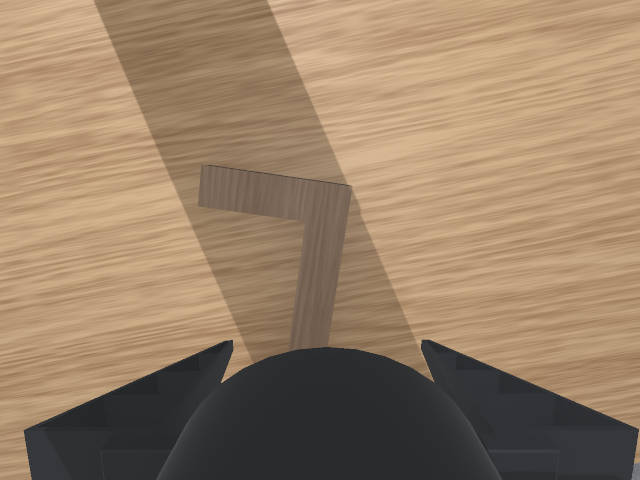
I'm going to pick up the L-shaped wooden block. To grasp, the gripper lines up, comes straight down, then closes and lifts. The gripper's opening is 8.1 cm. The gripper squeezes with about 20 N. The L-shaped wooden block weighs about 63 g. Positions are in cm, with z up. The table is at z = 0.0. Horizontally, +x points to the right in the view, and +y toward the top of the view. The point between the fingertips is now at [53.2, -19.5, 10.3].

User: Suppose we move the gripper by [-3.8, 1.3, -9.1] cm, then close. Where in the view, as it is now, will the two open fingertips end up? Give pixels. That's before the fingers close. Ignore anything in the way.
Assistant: [206, 265] and [330, 264]

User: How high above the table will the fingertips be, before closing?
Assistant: 1.2 cm

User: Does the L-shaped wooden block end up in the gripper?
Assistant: No
